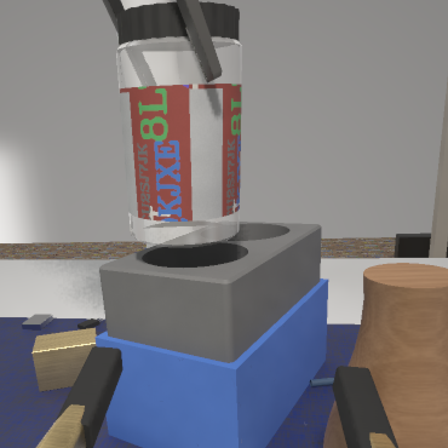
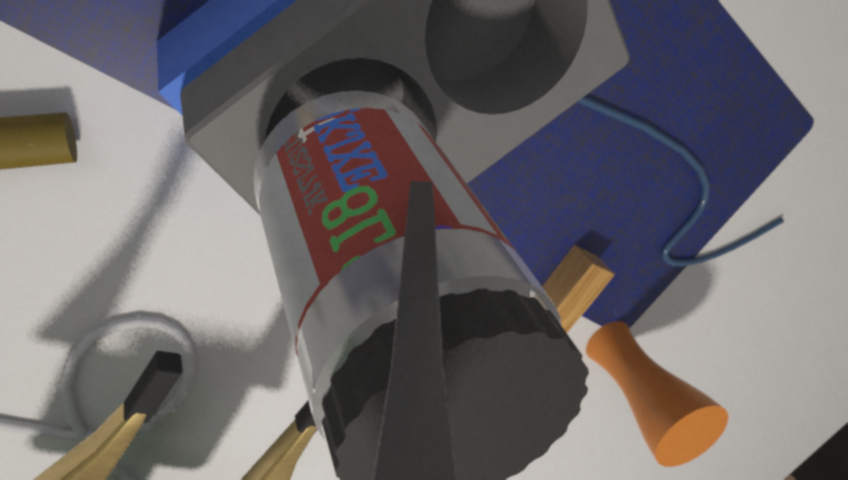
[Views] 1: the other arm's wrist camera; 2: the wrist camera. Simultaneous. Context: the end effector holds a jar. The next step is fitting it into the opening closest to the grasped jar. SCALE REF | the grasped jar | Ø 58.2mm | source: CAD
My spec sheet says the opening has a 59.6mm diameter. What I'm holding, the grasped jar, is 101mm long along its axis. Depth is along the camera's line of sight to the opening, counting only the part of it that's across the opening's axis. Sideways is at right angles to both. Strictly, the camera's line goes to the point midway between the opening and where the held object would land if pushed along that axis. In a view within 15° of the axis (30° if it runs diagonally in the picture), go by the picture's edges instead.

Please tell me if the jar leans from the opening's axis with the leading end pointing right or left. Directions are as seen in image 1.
left

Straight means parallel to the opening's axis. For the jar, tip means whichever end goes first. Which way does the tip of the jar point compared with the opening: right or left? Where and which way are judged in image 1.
Left

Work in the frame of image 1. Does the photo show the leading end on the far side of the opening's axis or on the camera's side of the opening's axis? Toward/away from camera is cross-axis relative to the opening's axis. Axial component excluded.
camera's side

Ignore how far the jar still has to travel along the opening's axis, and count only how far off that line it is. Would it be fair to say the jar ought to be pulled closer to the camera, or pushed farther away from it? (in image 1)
pushed

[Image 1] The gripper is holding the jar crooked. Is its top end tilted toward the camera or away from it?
toward

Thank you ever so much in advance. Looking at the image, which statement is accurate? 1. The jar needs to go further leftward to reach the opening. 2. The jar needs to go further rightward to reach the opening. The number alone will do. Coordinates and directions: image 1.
2

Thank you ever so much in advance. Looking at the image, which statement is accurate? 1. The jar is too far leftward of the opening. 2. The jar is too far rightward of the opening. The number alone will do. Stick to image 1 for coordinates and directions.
1

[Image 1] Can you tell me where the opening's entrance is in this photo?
[194, 253]

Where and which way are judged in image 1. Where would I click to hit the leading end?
[184, 232]

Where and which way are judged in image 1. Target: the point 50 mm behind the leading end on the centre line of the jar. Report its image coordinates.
[181, 134]

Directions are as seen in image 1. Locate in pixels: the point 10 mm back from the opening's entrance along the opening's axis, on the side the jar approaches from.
[193, 235]

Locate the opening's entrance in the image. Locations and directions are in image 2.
[354, 146]

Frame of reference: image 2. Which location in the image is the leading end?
[345, 173]

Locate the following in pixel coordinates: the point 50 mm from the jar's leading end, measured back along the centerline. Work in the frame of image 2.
[392, 271]

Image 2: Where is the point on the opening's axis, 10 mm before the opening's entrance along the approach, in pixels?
[362, 158]

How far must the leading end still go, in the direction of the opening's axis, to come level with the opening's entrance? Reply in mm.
13.1 mm

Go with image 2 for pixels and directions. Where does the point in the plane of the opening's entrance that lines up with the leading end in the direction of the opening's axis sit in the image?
[336, 156]

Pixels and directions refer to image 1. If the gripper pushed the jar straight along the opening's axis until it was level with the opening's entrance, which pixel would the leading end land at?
[186, 256]
